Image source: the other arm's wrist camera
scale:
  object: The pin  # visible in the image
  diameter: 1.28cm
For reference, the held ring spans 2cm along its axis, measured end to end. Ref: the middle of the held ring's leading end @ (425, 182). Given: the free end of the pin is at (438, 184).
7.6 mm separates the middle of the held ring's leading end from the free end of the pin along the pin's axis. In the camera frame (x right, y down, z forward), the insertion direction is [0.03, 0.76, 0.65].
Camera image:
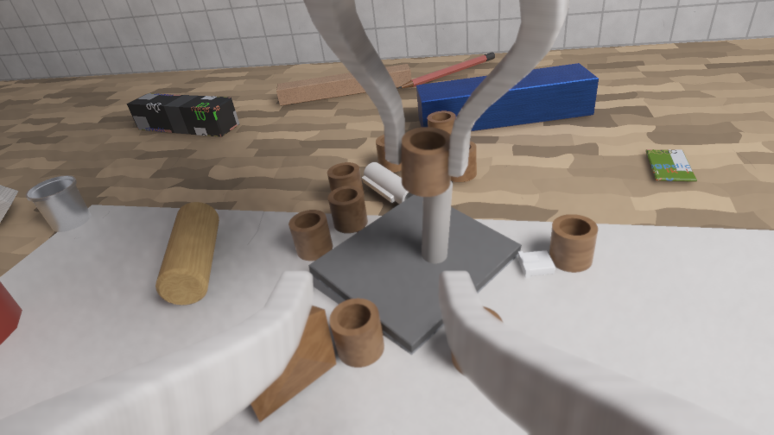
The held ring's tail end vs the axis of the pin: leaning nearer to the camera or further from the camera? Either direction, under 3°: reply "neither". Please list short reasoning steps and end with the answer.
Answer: If it were straight, the held ring would be seen about 54° from end-on
It's seen about 53° from end-on
Its tail end leans 54 - 53 = 1° nearer to the camera, so its leading end points further from the camera
=> neither

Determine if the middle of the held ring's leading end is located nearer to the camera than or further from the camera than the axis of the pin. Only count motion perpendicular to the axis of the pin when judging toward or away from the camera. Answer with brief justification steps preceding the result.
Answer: Leading end at (425, 182), pin at (438, 184)
Gap along the axis ≈ 7.6 mm
Pushed straight on, it lands at (425, 196)
Its miss has a component of 12.8 px nearer to the camera
Scale that way ≈ 1.38 px/mm
Offset = 12.8 / 1.38 = 9.3 mm
=> nearer
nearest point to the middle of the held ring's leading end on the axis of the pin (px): (438, 170)
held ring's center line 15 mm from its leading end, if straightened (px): (426, 151)
